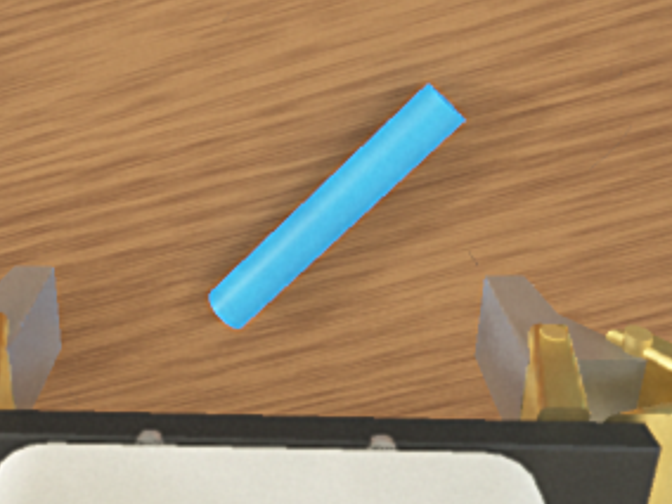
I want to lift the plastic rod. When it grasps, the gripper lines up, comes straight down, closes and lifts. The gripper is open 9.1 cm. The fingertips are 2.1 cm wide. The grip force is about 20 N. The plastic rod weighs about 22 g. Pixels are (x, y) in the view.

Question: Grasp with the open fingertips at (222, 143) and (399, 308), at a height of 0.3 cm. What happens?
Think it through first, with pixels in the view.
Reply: Way in: clear.
The fingers overlap it by 1.4 cm from their tips.
Width at the pads: 1.7 cm
Once gripped, the pads press on it head-on.
Weight: about 22 g
Center of mass: (330, 210), 1.1 cm horizontally from the middle of where it's gripped
The pads can hold that.
Answer: It's held firmly, and lifts cleanly.
